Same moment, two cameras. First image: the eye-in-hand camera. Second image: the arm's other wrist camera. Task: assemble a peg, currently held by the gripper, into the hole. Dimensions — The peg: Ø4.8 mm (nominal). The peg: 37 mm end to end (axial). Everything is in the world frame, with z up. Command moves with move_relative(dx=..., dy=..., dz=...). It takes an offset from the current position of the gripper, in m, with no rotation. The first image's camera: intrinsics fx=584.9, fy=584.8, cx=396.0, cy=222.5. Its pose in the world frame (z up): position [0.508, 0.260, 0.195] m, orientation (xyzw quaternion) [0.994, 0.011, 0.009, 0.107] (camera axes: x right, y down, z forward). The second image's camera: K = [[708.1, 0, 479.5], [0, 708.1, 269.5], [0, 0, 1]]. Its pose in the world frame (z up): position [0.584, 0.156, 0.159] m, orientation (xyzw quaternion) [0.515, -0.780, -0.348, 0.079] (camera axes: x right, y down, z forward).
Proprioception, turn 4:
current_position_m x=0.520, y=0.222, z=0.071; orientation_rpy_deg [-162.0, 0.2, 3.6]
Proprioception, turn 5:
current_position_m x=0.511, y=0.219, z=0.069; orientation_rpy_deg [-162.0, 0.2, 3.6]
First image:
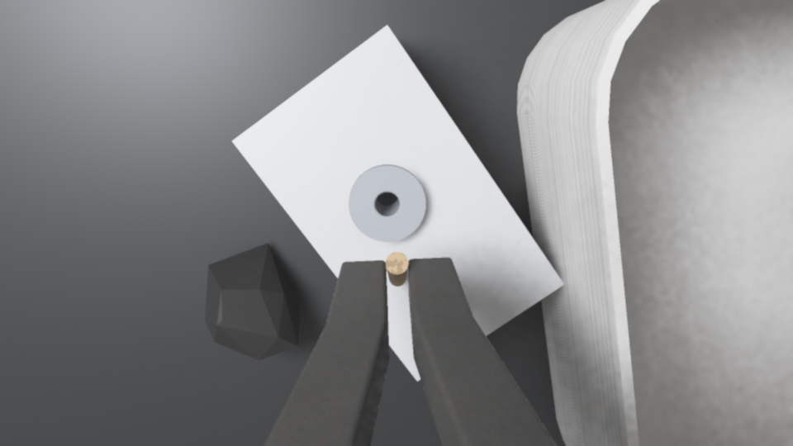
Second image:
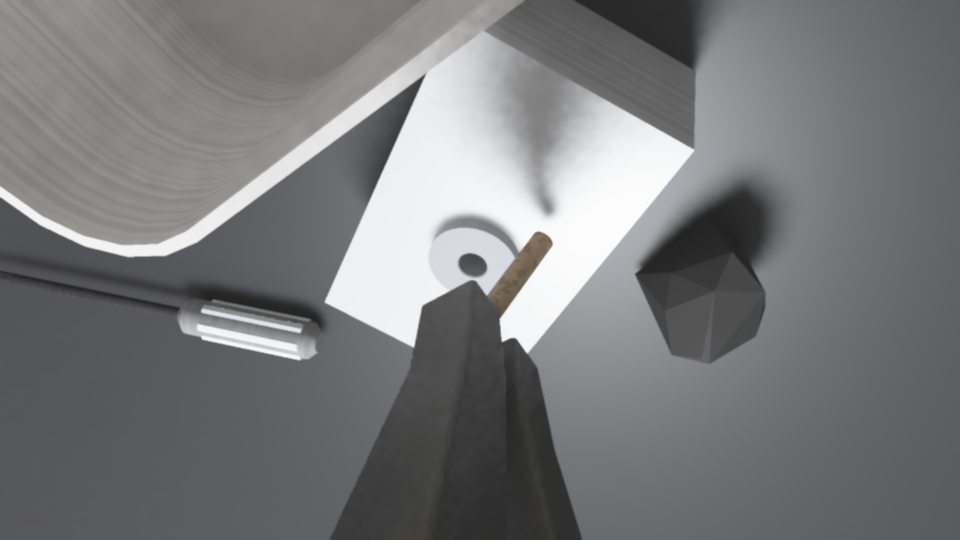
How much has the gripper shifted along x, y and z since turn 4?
x=-0.009, y=-0.003, z=-0.002
